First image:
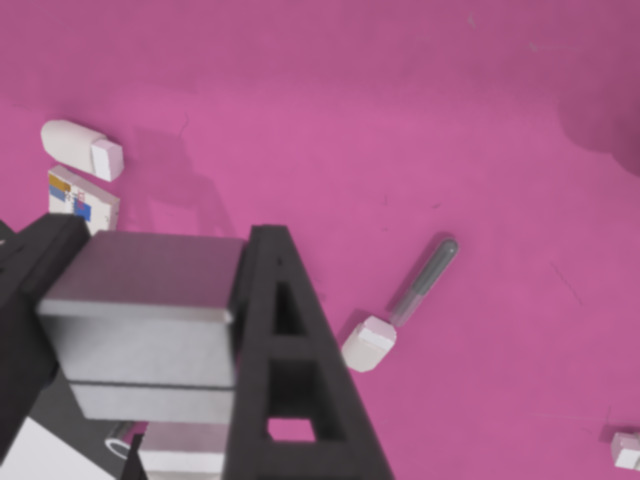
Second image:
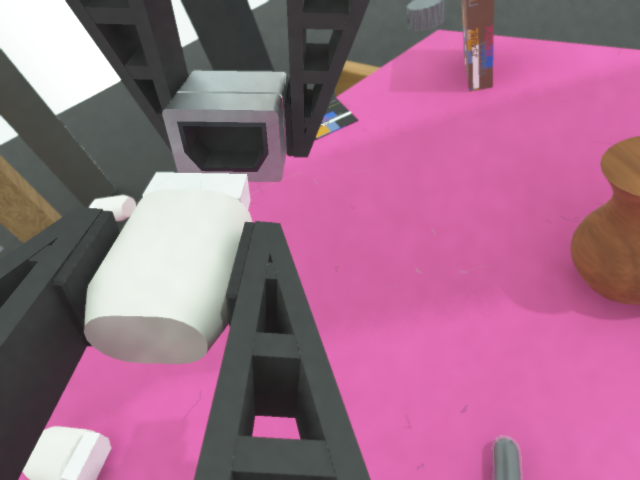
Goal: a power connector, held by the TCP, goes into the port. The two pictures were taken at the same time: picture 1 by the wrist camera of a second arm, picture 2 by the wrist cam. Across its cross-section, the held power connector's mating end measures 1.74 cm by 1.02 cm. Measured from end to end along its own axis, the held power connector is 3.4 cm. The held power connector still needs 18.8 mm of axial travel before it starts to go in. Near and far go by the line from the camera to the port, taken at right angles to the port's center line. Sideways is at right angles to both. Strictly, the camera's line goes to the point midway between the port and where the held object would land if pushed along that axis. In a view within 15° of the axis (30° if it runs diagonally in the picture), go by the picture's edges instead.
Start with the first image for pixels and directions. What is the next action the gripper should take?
It's lined up and straight, so guide it straight in.

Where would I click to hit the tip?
(189, 428)

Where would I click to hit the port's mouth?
(177, 372)

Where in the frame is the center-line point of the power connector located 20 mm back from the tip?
(198, 473)

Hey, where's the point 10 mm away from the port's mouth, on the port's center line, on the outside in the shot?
(184, 404)

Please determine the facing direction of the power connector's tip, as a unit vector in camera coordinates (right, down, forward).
[0.08, -0.81, -0.58]

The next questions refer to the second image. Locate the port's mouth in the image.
(225, 147)

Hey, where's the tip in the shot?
(206, 194)

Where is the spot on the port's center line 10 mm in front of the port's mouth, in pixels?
(216, 170)

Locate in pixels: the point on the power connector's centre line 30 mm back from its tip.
(157, 315)

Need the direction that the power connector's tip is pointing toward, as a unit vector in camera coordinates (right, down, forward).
[0.03, -0.66, 0.75]

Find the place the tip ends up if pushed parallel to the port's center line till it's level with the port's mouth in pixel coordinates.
(225, 148)

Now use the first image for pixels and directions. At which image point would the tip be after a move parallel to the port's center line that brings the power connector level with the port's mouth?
(177, 372)
